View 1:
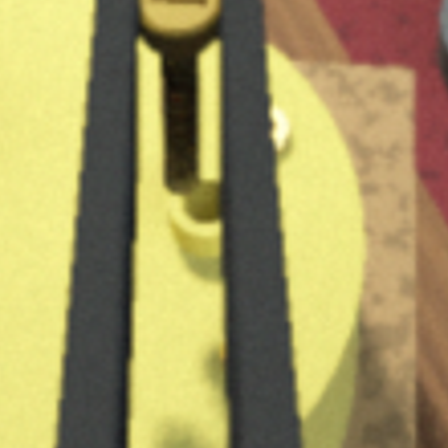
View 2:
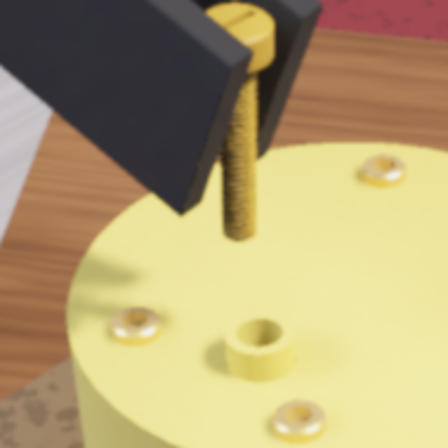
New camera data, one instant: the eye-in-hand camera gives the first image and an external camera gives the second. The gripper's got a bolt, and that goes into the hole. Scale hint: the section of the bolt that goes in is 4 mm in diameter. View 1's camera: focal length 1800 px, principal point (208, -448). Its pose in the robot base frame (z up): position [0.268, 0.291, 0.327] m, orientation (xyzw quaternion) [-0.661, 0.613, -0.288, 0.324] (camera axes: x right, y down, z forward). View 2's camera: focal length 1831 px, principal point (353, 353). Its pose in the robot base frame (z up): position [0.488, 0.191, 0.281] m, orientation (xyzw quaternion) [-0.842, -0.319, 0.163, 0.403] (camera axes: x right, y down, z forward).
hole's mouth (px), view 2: (259, 332)
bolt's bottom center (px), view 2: (239, 232)
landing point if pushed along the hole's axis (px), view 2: (244, 309)
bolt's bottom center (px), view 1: (181, 180)
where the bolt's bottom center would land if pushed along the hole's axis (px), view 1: (184, 238)
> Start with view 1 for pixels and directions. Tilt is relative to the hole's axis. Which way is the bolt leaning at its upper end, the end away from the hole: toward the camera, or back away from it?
Back away from it
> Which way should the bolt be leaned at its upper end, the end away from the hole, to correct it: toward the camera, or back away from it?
Toward the camera
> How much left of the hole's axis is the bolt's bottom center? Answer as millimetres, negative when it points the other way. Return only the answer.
2
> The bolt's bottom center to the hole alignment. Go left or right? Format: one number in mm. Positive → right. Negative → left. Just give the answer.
2
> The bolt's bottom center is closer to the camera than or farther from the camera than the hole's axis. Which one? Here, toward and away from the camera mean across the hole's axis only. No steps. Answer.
closer
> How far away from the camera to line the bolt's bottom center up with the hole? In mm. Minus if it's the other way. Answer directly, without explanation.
4
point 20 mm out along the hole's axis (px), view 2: (250, 180)
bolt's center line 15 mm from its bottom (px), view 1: (179, 81)
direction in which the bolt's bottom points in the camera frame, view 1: [0.00, 0.82, 0.57]
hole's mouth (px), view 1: (206, 201)
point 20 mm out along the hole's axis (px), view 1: (203, 87)
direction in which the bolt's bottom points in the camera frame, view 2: [-0.02, 0.75, 0.66]
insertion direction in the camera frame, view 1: [0.02, 0.78, 0.62]
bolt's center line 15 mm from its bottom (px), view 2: (237, 117)
